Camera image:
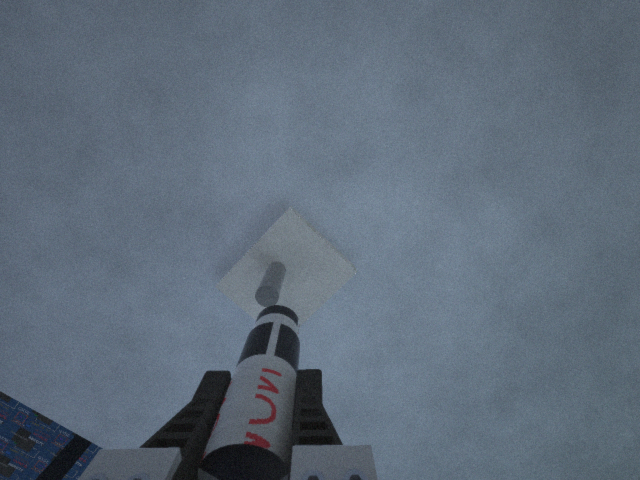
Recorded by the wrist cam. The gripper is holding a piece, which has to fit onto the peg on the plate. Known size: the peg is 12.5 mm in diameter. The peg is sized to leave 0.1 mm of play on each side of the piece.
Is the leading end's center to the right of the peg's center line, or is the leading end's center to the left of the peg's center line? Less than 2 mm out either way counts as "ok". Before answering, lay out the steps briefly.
Leading end at (277, 323), peg at (266, 296)
Gap along the axis ≈ 23.3 mm
Pushed straight on, it lands at (283, 300)
Its miss has a component of 16.9 px right
Scale that way ≈ 1.9 px/mm
Offset = 16.9 / 1.9 = 8.9 mm
Answer: right
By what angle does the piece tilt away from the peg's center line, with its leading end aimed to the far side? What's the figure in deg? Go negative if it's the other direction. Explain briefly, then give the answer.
Leading end at (277, 323)
50 mm back along its center line: (254, 427)
If it were straight, that would be at (256, 418)
The difference has a component of 9.9 px to the far side
At about 2.97 px/mm, that's 9.9 / 2.97 = 3.3 mm
Its rear end leans asin(3.3 / 50) = 4° that way, so its leading end points to the near side
Answer: -4
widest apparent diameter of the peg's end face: 24 px
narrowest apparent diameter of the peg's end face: 22 px
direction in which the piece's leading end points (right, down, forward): [-0.01, -0.30, 0.95]
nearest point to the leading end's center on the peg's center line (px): (258, 318)
